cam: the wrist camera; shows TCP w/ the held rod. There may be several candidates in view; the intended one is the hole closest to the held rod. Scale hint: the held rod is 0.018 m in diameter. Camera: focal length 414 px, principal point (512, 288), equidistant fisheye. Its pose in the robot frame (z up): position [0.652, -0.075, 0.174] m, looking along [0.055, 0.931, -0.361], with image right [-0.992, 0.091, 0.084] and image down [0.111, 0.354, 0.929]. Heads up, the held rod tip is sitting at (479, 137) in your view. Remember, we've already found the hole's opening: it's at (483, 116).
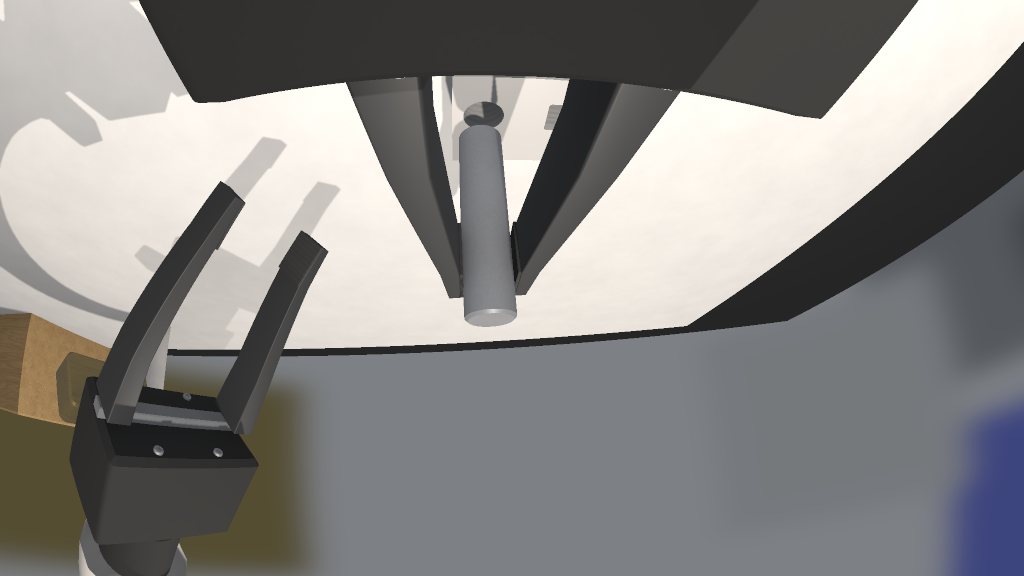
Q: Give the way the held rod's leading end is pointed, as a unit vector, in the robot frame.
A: [0.00, 0.00, -1.00]
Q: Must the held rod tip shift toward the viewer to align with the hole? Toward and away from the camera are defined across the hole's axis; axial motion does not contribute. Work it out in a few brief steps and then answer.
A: Leading end at (479, 137), hole at (483, 116)
Gap along the axis ≈ 14.7 mm
Pushed straight in, it lands at (478, 113)
Its miss has a component of 2.6 px toward the viewer
Scale that way ≈ 1.54 px/mm
Offset = 2.6 / 1.54 = 1.7 mm
So: No
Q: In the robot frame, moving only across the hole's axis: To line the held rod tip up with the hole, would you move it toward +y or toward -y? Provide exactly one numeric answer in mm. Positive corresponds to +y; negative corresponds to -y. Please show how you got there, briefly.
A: Move to the right ≈ 2.2 mm, along [-0.99, 0.11, 0.00]
Move away from the viewer ≈ 1.7 mm, along [0.11, 0.99, 0.00]
y: 2.2 × 0.11 + 1.7 × 0.99 = 1.9 mm
So: +1.9
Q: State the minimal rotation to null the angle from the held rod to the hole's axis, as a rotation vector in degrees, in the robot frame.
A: [0, 0, 0]
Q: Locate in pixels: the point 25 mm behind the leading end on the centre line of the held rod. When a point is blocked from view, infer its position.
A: (482, 183)
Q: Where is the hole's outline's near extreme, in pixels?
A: (482, 101)
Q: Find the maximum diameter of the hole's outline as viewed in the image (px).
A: 41
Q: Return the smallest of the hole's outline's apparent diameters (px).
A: 28
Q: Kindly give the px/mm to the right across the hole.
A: 2.2
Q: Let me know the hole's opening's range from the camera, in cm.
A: 19.3 cm
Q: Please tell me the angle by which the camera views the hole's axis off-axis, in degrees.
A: 45
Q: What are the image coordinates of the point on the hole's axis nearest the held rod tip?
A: (485, 139)
